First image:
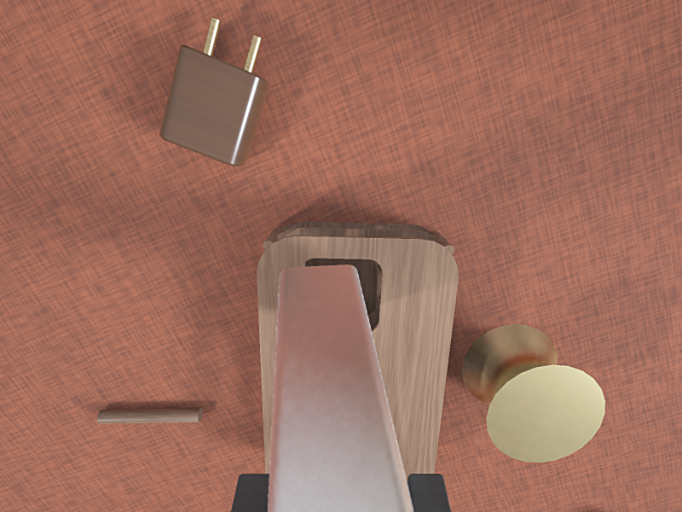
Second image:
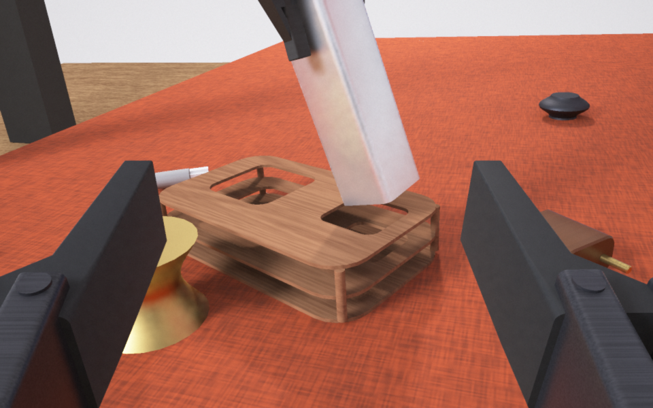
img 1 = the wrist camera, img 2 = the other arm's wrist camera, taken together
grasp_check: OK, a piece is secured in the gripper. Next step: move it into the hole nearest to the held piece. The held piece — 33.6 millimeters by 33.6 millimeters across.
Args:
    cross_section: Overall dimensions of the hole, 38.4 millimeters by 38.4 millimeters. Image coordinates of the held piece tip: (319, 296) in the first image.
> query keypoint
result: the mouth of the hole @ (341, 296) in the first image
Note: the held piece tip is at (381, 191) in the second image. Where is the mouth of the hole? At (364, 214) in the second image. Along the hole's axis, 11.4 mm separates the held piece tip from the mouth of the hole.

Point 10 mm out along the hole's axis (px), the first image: (341, 305)
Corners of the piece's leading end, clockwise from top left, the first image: (278, 267), (357, 264), (355, 321), (284, 326)
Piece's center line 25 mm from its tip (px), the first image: (322, 337)
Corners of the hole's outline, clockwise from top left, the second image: (315, 218), (358, 194), (413, 210), (371, 237)
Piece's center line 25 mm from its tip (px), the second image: (367, 149)
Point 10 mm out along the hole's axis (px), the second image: (363, 197)
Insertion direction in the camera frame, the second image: [0.06, 0.91, 0.41]
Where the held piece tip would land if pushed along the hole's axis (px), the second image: (382, 210)
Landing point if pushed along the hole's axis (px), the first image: (320, 287)
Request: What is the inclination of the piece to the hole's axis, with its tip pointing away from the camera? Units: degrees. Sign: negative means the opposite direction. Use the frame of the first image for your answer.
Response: -16.2
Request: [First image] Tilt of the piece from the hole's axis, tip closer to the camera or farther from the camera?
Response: Closer
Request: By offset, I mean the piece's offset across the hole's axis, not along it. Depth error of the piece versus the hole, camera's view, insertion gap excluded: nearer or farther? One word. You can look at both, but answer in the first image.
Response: nearer
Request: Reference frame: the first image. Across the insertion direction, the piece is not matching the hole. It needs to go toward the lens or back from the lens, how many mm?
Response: Back from the lens, 4.3 mm.
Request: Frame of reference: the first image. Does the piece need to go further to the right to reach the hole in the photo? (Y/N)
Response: Y
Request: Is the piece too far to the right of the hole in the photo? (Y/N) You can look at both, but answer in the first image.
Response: N
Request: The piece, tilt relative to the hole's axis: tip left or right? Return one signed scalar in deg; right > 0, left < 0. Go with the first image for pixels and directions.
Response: -7.0
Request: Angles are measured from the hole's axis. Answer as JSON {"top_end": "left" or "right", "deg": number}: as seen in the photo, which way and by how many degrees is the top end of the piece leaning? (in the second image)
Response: {"top_end": "left", "deg": 16.9}
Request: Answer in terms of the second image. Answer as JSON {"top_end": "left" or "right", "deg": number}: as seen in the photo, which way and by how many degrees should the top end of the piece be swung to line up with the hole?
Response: {"top_end": "right", "deg": 16.9}
